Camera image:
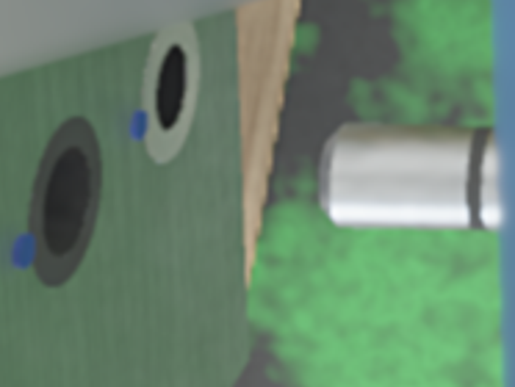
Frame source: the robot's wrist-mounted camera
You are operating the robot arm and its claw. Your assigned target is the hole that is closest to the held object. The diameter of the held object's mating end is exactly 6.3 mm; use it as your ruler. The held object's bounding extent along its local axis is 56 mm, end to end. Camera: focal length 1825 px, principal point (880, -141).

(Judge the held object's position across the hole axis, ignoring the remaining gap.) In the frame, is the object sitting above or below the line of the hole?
Above
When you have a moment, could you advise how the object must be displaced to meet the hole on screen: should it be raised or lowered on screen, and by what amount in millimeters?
Lowered, 2.6 mm
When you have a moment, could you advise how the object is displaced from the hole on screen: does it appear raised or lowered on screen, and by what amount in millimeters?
Raised, 2.6 mm
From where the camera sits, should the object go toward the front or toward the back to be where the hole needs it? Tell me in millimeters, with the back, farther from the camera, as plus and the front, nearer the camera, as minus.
-1.0 mm
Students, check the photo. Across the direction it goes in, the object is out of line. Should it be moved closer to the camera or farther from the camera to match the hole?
Closer
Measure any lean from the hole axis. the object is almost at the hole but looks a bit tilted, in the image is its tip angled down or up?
its tip is angled down.
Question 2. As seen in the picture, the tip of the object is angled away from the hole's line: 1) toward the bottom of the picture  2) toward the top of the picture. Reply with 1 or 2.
1
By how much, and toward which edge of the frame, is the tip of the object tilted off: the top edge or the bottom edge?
2° toward the bottom edge
